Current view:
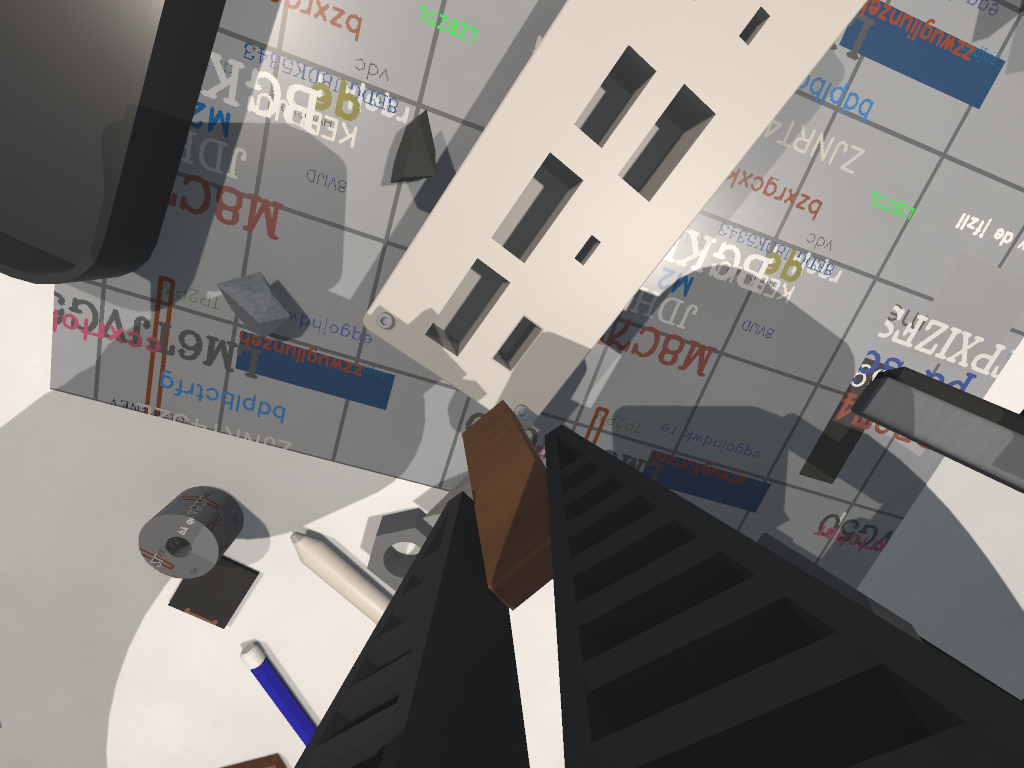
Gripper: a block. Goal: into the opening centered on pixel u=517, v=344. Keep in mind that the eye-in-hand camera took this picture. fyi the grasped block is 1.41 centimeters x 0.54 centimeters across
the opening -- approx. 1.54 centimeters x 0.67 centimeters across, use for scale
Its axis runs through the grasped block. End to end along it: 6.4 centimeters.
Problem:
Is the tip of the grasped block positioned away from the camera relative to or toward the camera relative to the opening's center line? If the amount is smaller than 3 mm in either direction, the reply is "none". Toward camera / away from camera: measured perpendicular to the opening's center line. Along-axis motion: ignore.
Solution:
away

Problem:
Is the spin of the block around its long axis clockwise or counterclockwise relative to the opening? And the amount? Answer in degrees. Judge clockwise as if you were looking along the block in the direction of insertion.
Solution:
clockwise, 15°

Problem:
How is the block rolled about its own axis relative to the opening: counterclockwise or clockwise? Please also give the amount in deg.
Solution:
clockwise, 15°

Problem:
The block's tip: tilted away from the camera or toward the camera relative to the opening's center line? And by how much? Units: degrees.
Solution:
away, 3°

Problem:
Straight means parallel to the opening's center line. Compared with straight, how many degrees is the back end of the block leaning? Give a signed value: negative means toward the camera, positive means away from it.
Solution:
-3°

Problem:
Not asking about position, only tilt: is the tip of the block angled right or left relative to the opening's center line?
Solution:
left
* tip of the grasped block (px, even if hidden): [488, 423]
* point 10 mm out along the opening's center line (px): [520, 352]
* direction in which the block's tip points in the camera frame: [-0.14, -0.24, 0.96]

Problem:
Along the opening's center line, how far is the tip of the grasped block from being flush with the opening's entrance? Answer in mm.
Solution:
Can't tell exactly when looking along the axis: roughly 12 to 27 mm. A look from the side would help.
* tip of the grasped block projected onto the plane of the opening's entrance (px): [487, 400]
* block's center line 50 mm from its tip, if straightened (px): [496, 537]
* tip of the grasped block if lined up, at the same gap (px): [523, 360]
